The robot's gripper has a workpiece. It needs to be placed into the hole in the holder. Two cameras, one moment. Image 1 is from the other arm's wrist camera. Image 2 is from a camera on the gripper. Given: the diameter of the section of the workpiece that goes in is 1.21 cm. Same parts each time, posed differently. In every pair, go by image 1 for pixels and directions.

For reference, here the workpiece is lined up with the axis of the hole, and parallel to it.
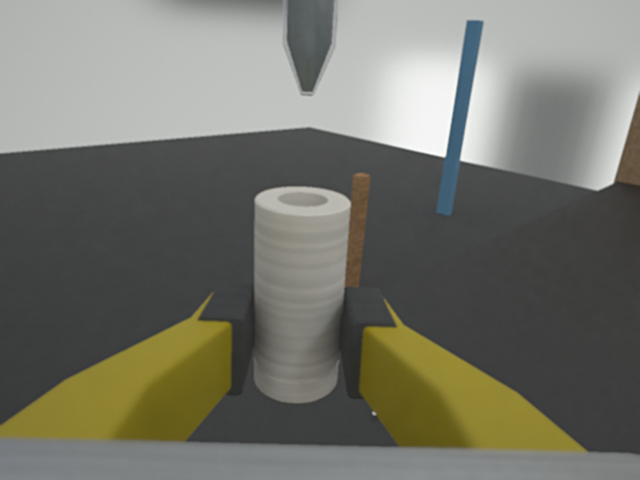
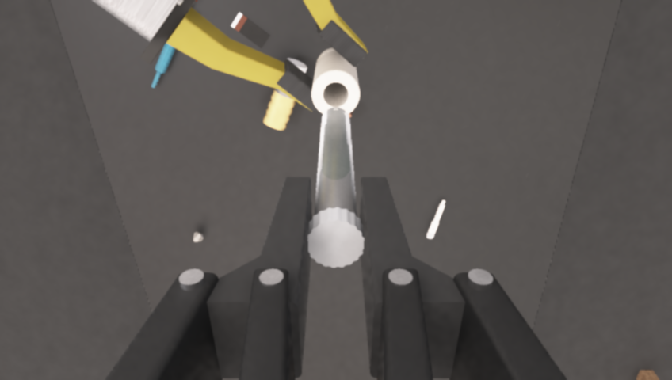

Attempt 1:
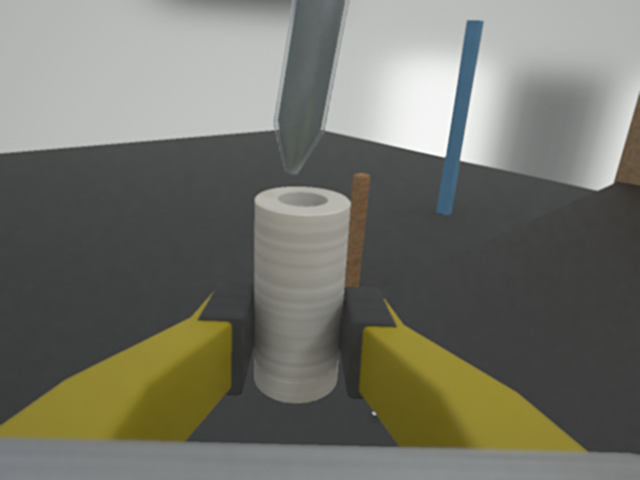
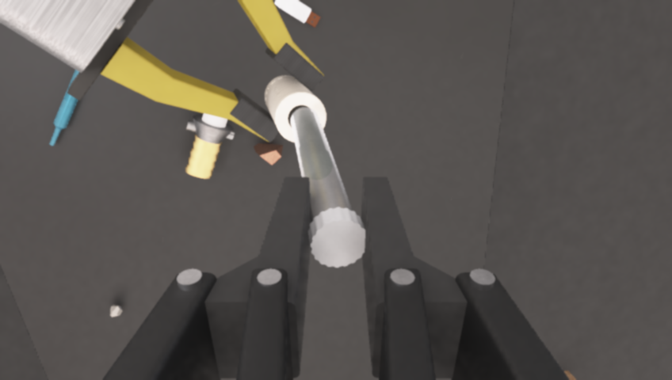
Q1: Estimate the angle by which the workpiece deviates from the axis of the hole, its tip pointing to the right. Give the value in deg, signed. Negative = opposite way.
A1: -8
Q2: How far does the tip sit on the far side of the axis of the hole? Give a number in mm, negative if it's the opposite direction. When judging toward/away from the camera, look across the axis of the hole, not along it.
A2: -3.6
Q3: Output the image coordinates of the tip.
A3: [290, 172]

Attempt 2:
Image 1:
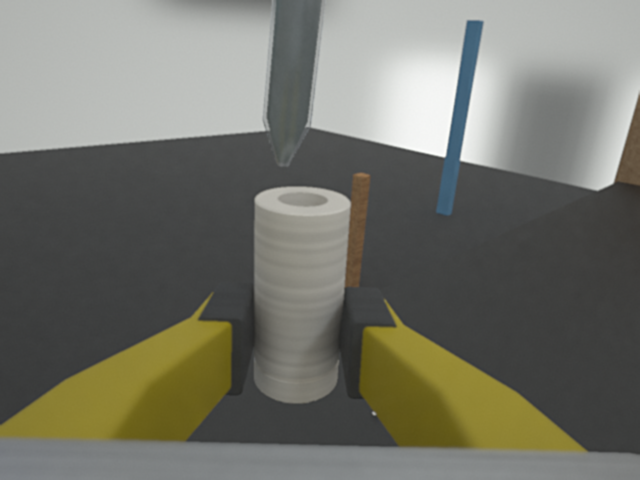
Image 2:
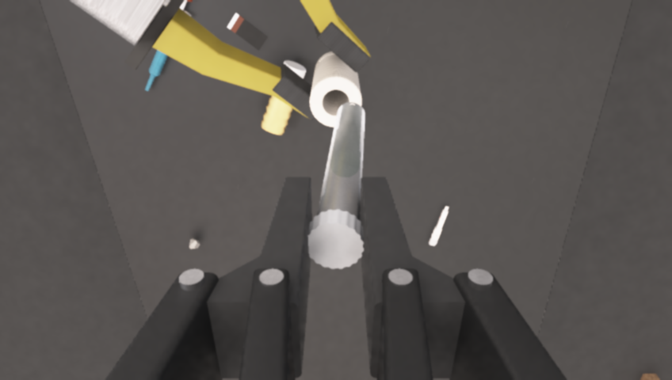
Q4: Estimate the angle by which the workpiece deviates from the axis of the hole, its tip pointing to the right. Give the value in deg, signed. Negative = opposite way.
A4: -4
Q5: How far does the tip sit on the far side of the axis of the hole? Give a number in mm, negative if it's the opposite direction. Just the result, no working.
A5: 4.9
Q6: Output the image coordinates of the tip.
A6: [282, 165]

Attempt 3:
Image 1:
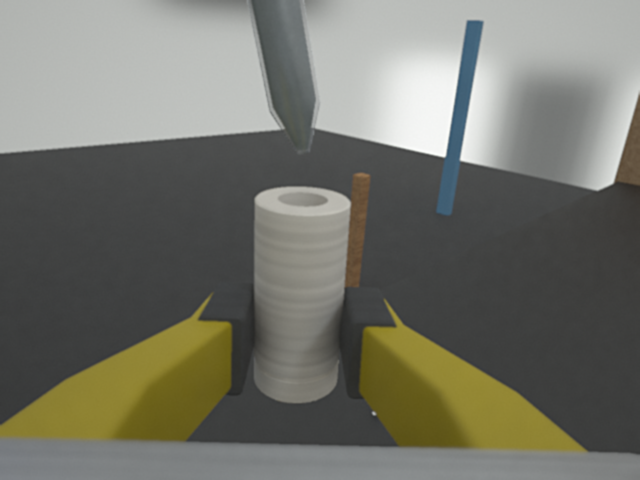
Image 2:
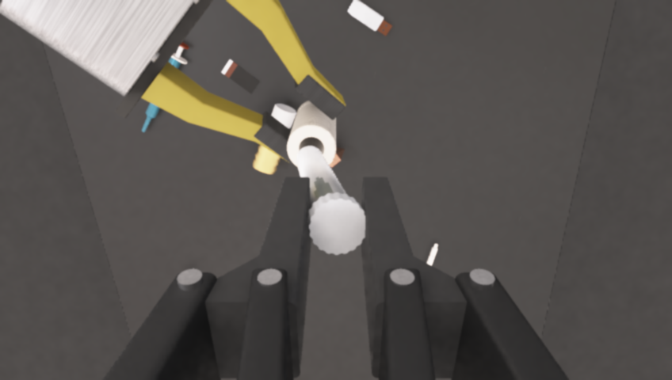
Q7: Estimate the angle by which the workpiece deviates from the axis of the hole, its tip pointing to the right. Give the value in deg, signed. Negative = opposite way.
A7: 13
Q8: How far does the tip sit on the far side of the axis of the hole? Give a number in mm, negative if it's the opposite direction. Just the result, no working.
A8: -1.7
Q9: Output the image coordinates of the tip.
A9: [303, 152]

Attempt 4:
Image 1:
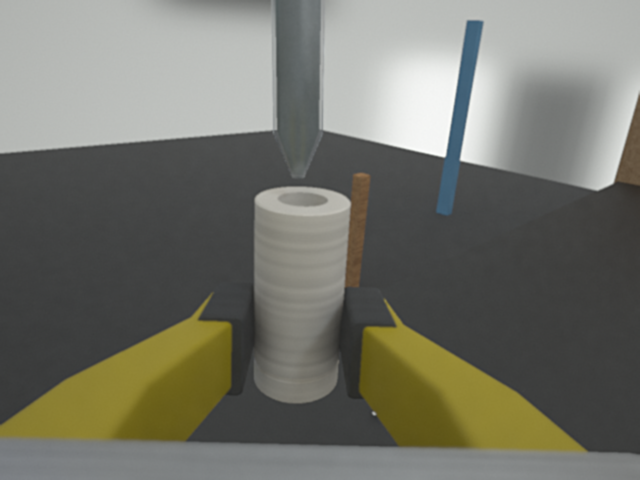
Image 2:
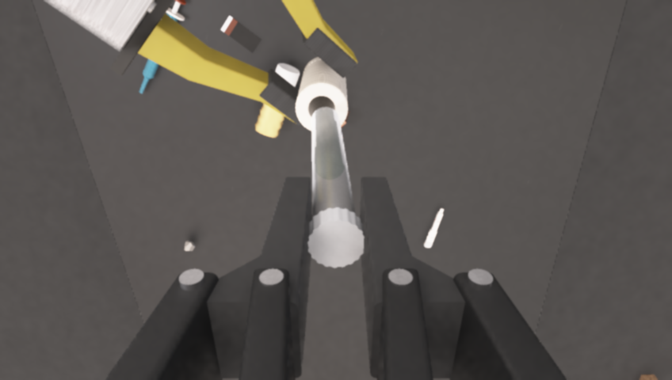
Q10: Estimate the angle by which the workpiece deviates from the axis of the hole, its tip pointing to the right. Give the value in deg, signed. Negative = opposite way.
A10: 2
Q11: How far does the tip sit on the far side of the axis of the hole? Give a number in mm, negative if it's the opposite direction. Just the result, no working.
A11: 0.7
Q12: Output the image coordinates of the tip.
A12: [298, 177]
